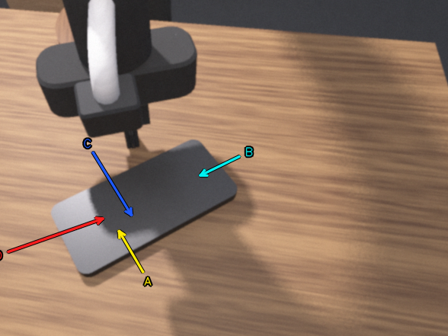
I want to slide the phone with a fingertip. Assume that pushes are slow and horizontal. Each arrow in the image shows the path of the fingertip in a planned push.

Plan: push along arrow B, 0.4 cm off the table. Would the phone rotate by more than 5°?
No
